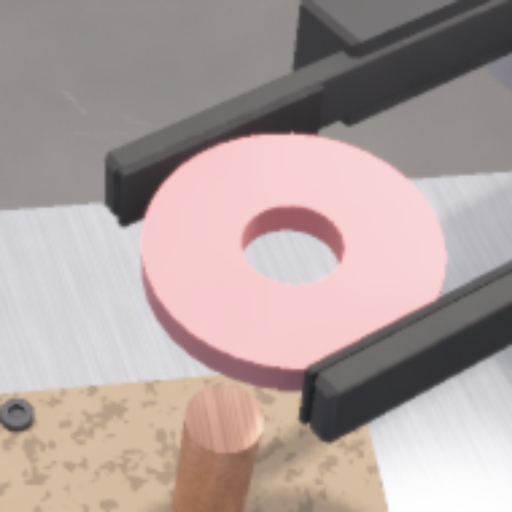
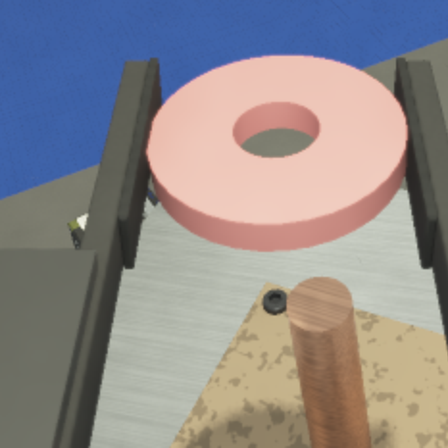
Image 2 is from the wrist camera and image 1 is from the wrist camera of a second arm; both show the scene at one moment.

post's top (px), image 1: [224, 418]
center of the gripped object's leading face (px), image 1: [289, 269]
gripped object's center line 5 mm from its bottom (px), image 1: [292, 246]
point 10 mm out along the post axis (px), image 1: [230, 384]
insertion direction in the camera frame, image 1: [-0.02, 0.59, 0.81]
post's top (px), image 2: [319, 303]
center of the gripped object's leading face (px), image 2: [278, 155]
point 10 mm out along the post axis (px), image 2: [312, 263]
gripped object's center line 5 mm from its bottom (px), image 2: [276, 130]
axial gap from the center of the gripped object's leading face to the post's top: 39.1 mm
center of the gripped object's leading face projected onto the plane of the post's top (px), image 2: [307, 325]
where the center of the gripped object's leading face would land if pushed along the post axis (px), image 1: [257, 415]
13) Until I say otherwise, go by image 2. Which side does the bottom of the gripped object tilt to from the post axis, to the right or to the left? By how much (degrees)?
left, 3.7°
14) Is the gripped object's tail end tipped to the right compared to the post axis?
yes
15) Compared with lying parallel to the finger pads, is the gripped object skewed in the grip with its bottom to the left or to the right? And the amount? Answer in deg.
right, 3.9°
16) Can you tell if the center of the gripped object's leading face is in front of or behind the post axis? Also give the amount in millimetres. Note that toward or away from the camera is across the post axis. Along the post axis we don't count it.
in front, 4.5 mm
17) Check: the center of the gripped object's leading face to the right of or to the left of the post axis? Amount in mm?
left, 2.8 mm
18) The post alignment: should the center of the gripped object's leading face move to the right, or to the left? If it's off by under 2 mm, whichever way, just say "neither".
right
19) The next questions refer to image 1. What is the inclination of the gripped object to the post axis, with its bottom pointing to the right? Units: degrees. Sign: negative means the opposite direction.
2.8
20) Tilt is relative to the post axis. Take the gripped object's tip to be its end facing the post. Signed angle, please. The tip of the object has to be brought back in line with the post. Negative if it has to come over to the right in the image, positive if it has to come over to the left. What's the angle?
2.8°
